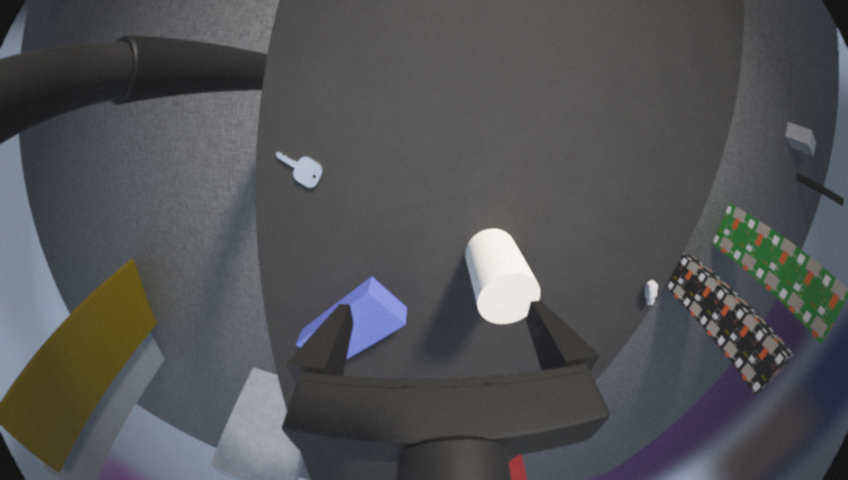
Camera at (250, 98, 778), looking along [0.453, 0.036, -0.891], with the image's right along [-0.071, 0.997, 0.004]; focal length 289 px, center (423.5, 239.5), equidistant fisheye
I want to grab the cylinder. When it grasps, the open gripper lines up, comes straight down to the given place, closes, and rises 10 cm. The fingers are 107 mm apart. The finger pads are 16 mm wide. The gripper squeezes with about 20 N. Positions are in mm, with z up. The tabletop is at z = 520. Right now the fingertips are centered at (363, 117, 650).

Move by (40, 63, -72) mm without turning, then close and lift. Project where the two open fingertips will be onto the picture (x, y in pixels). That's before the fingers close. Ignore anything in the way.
(443, 298) and (555, 293)

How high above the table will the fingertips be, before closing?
58 mm

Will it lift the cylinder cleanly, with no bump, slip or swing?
Yes

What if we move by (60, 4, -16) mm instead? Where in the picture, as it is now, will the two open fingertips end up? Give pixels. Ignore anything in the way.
(367, 357) and (505, 354)

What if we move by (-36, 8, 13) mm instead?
(357, 278) and (566, 273)

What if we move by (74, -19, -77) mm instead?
(353, 316) and (465, 316)

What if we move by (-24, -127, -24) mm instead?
(199, 245) and (324, 244)
